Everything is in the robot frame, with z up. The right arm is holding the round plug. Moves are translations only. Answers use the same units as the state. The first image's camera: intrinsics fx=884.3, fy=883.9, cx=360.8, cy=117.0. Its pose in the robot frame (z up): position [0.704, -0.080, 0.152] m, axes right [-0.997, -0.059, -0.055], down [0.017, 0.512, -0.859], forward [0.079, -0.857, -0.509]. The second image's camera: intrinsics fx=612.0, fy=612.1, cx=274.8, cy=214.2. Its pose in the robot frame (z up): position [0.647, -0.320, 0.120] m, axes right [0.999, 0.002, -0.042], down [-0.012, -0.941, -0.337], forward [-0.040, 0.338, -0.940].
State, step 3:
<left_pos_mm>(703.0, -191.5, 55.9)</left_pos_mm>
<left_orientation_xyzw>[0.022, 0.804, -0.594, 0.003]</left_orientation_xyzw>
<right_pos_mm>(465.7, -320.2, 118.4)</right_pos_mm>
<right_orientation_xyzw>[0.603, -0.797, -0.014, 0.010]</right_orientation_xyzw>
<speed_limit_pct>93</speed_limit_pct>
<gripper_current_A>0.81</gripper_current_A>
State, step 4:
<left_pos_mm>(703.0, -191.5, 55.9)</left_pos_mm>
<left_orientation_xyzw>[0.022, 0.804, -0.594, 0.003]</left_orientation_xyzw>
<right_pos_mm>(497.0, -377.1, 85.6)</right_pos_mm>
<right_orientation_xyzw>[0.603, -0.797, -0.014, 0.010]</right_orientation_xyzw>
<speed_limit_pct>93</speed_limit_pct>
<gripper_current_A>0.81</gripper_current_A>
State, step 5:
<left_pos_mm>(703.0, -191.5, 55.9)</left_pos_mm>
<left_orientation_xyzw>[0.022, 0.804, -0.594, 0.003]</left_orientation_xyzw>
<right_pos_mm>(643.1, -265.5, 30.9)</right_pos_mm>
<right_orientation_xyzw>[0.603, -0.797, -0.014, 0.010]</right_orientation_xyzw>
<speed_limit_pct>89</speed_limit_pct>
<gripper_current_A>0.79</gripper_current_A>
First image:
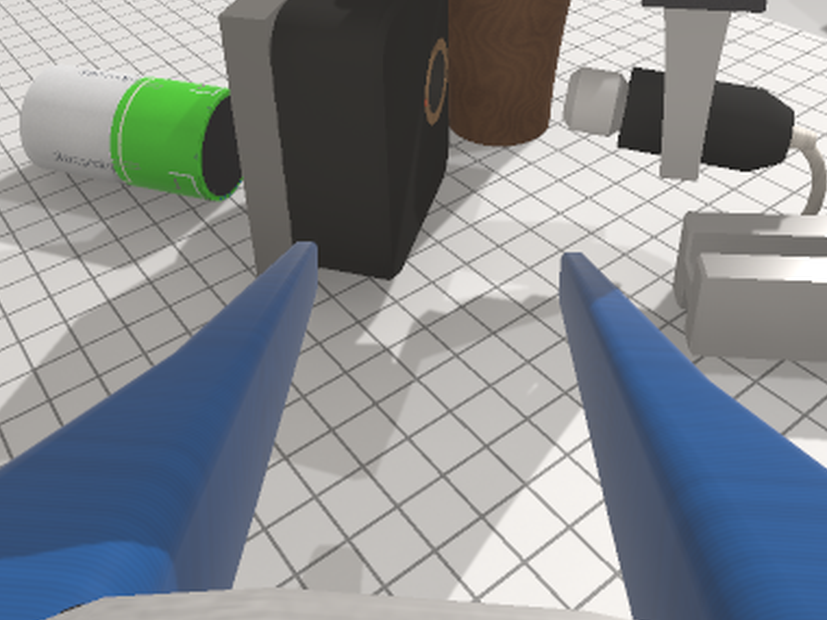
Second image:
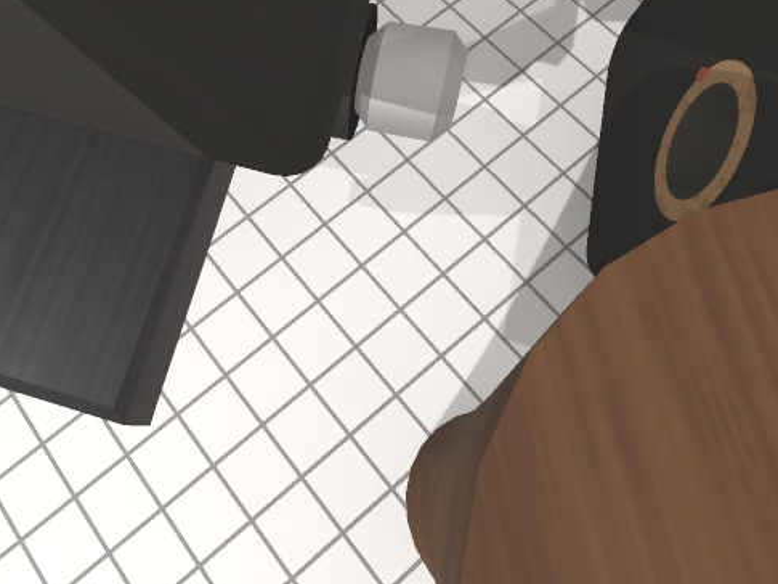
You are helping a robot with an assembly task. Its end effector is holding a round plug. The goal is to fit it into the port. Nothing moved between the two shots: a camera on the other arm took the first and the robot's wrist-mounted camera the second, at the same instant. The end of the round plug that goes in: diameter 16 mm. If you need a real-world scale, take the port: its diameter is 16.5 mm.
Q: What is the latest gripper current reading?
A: 0.79 A

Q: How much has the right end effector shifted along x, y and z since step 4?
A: (146.1, 111.6, -54.7)

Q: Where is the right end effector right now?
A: (643.1, -265.5, 30.9)
